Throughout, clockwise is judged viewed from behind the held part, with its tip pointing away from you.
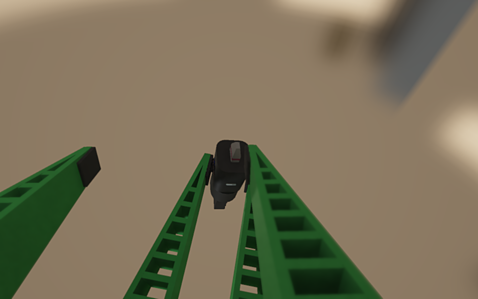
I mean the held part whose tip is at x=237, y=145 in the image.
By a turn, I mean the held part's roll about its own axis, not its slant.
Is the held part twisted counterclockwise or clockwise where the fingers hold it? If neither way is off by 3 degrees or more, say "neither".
Clockwise
